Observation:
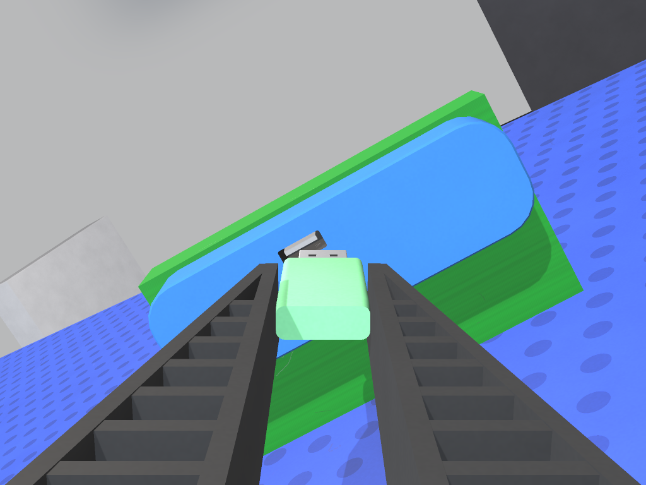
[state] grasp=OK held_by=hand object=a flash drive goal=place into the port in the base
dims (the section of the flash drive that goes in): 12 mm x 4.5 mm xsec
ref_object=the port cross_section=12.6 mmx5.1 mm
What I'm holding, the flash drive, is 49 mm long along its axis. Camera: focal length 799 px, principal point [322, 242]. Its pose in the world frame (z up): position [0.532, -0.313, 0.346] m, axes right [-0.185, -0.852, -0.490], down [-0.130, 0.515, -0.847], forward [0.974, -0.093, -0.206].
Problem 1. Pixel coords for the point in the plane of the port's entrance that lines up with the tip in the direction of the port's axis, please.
[322, 249]
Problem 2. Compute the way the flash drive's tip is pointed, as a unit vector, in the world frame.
[0.98, -0.21, 0.00]
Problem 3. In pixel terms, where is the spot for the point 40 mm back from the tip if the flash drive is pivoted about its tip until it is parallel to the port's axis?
[322, 307]
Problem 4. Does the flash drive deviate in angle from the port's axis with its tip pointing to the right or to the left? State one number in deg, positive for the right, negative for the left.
0
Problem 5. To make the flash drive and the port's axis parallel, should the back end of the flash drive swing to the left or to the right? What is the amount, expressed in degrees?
0°
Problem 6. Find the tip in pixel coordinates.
[322, 258]
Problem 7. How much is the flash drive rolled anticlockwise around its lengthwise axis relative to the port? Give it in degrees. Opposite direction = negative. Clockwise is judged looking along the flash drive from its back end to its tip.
-29
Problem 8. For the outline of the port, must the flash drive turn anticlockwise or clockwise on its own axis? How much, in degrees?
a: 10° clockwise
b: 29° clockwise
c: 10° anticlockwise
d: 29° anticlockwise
d
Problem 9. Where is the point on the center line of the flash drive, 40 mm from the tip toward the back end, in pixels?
[322, 307]
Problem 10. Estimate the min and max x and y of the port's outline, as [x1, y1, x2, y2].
[277, 229, 327, 268]
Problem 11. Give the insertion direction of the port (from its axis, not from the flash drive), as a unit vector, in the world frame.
[0.98, -0.21, 0.00]
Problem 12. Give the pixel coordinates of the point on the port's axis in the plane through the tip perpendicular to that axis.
[301, 257]
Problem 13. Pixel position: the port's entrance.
[302, 249]
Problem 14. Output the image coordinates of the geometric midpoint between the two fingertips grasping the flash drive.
[322, 301]
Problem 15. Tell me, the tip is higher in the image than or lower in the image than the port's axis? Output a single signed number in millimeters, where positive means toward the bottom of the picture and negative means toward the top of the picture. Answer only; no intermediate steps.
0.1
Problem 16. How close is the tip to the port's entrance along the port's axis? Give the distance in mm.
Unclear when looking along the axis: about 0 to 14 mm. A side view would settle it.
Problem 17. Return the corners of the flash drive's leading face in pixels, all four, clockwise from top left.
[299, 249], [346, 249], [346, 266], [299, 266]
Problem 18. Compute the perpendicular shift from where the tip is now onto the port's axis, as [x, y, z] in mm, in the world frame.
[1.0, 4.6, 2.8]
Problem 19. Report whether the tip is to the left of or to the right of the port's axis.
Right
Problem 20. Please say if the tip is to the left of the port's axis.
No
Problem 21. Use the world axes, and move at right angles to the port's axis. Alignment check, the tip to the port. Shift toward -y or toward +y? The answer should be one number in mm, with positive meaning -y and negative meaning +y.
-4.6
